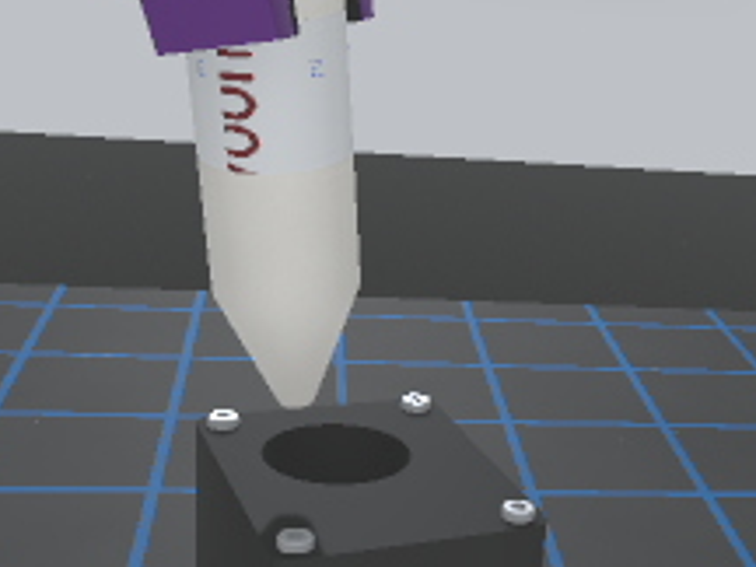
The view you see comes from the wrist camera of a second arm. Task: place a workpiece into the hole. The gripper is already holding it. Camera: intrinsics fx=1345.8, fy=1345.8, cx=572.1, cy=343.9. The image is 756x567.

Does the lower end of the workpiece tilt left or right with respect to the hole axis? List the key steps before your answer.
Lower end at (296, 399)
50 mm back along its center line: (277, 169)
If it were straight, that would be at (304, 161)
The difference has a component of 25.5 px left
At about 5.3 px/mm, that's 25.5 / 5.3 = 4.8 mm
Its upper end leans asin(4.8 / 50) = 6° that way, so its lower end points right
Final answer: Right
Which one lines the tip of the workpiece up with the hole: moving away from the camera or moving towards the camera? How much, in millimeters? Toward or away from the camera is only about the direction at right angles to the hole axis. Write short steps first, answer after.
Lower end at (296, 399), hole at (336, 452)
Gap along the axis ≈ 15.5 mm
Pushed straight in, it lands at (294, 467)
Its miss has a component of 15.5 px towards the camera
Scale that way ≈ 1.93 px/mm
Offset = 15.5 / 1.93 = 8.0 mm
Final answer: 8.0 mm away
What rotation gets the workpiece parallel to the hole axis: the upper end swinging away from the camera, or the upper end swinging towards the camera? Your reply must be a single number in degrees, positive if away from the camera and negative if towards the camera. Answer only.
7
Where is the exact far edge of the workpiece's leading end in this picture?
(296, 391)
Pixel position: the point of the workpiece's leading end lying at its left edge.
(278, 400)
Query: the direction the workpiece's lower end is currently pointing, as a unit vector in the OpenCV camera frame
[-0.02, 0.90, 0.45]
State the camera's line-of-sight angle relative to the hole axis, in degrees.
66
